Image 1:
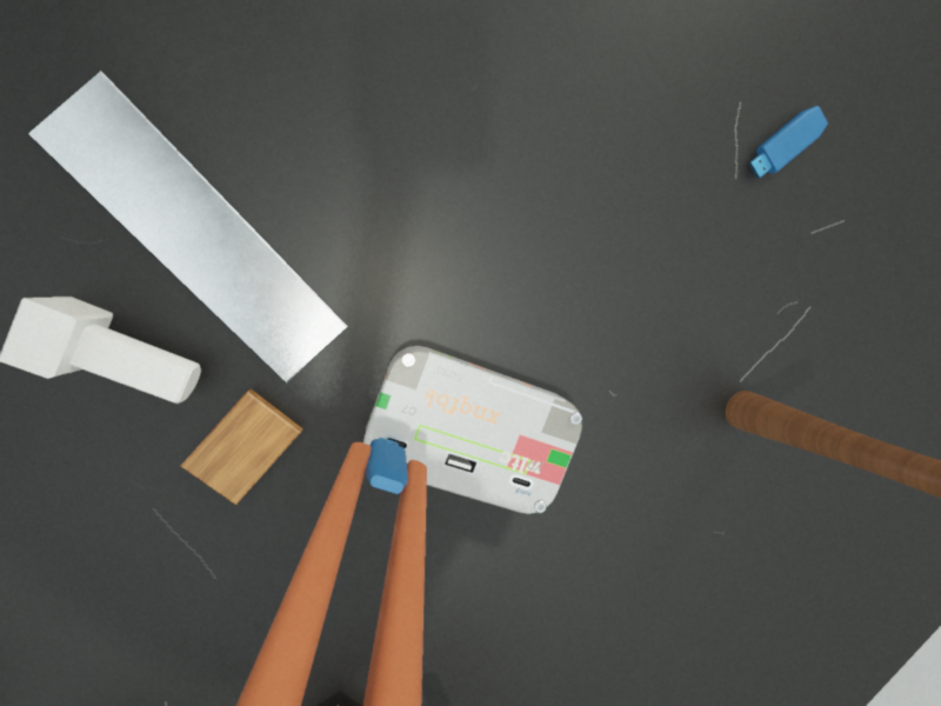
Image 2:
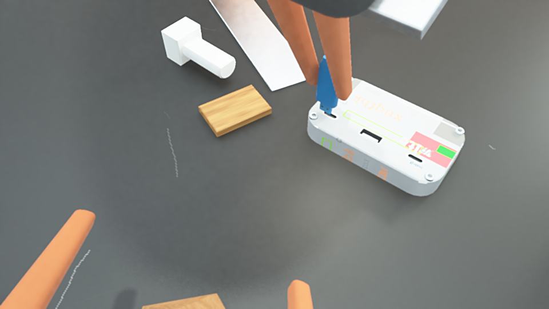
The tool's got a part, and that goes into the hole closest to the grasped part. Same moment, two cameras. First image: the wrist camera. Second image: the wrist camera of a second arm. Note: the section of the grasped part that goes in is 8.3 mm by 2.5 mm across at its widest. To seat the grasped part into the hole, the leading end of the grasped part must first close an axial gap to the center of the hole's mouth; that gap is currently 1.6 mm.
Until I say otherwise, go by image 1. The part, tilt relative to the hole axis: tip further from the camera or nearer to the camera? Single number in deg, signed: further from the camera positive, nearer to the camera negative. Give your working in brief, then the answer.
Tip at (387, 442)
30 mm back along its center line: (387, 473)
If it were straight, that would be at (386, 473)
The difference has a component of 0.7 px further from the camera
At about 2.97 px/mm, that's 0.7 / 2.97 = 0.2 mm
Its tail end leans asin(0.2 / 30) = 0° that way
Answer: 0
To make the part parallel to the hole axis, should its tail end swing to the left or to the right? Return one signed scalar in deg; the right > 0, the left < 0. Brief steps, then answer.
Tip at (387, 442)
30 mm back along its center line: (387, 473)
If it were straight, that would be at (386, 473)
The difference has a component of 0.3 px to the right
At about 3.16 px/mm, that's 0.3 / 3.16 = 0.1 mm
Its tail end leans asin(0.1 / 30) = 0° that way
Answer: 0
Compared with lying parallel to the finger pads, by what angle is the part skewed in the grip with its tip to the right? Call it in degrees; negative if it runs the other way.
0
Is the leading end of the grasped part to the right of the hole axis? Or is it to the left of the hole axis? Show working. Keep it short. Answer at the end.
Tip at (387, 442), hole at (396, 443)
Gap along the axis ≈ 1.6 mm
Pushed straight in, it lands at (387, 441)
Its miss has a component of 8.6 px to the left
Scale that way ≈ 2.61 px/mm
Offset = 8.6 / 2.61 = 3.3 mm
Answer: Left
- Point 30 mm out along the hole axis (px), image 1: (397, 473)
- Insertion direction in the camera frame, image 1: [-0.16, -0.14, 0.98]
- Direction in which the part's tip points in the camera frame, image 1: [-0.17, -0.15, 0.98]
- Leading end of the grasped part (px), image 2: (325, 110)
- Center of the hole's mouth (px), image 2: (330, 114)
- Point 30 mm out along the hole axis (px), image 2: (335, 75)
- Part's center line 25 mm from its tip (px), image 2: (329, 78)
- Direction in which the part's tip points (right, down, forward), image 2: [0.00, 0.62, 0.78]
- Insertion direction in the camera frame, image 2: [0.00, 0.63, 0.78]
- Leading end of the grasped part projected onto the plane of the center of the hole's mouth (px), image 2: (325, 112)
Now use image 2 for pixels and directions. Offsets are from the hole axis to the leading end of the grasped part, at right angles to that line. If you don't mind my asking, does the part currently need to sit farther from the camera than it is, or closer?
closer
